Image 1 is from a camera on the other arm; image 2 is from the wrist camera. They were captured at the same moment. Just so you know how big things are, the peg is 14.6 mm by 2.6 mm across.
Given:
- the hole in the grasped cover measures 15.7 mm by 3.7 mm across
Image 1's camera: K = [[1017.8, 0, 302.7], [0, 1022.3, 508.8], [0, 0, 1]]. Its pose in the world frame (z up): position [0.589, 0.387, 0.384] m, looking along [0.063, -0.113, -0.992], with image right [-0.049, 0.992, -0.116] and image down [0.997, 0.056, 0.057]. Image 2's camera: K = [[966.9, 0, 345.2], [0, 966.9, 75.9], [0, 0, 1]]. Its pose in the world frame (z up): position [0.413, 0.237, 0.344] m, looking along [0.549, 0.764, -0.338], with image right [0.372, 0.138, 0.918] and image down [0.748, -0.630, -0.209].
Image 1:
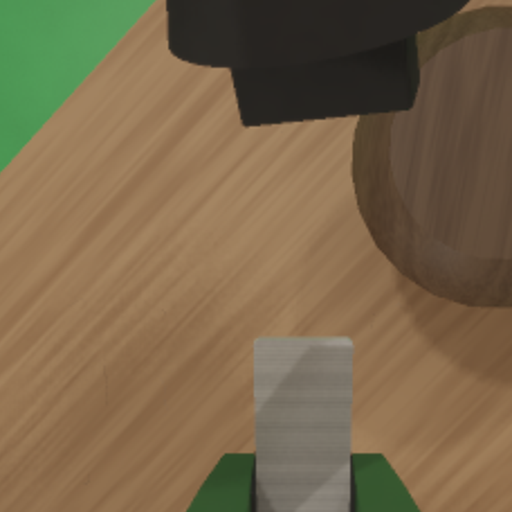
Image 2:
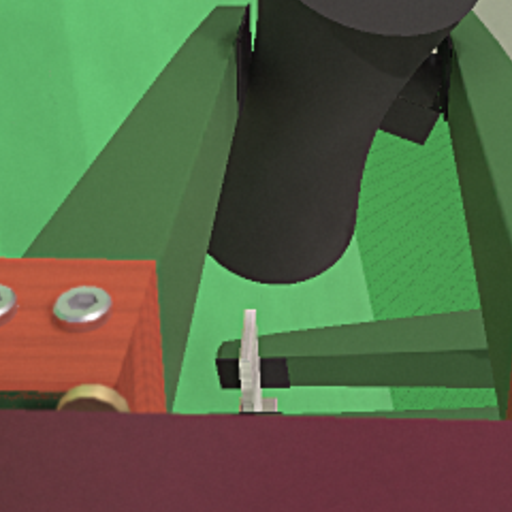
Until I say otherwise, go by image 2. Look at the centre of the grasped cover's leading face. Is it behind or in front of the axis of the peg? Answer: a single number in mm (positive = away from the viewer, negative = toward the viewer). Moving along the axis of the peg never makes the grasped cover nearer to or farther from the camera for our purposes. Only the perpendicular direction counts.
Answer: 3.0
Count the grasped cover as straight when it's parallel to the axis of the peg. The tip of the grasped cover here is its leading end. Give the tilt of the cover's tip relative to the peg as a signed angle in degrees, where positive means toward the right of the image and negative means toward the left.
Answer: -12.5°
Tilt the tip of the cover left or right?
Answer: Right
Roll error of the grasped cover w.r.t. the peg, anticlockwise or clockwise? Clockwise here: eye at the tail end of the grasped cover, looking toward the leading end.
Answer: clockwise
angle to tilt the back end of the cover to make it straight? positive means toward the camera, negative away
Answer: -12.0°
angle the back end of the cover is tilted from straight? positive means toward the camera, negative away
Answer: +12.0°
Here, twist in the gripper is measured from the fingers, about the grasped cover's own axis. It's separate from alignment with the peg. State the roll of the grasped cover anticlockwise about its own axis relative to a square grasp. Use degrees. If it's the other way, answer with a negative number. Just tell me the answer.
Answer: -13.3
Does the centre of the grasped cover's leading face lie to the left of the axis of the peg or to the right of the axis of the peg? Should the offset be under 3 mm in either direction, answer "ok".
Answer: right
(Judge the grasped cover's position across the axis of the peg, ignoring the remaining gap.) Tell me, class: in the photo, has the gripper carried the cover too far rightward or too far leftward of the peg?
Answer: It has carried it too far rightward.
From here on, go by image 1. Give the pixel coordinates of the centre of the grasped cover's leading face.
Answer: [331, 104]
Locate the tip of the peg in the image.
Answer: [303, 338]
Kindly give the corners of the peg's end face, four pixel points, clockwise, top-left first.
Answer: [258, 337], [348, 337], [348, 340], [257, 340]
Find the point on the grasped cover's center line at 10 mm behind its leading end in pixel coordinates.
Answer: [319, 22]
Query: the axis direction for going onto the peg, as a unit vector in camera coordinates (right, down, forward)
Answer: [0.00, 0.89, 0.45]
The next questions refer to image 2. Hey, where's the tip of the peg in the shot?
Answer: [247, 333]
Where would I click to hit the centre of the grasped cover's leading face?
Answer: [263, 229]
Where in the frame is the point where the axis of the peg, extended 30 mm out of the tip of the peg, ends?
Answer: [240, 249]
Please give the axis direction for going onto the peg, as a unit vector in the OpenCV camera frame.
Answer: [-0.02, 0.77, 0.64]
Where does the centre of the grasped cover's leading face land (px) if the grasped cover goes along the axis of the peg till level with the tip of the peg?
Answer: [268, 321]
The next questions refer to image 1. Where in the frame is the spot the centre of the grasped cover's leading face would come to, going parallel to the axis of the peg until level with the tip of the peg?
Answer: [328, 348]
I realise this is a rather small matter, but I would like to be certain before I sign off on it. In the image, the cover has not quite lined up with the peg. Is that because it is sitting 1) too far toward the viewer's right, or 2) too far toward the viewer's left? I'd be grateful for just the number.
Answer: 1
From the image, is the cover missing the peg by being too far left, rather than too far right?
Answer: No
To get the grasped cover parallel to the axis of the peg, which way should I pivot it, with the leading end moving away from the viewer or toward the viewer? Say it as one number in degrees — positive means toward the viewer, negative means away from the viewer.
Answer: 14.3
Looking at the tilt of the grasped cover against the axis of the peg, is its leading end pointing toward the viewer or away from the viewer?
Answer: away
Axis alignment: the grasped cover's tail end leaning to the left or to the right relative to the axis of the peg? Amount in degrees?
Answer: 9.7° left
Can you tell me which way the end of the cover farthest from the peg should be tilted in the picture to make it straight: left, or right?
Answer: Right
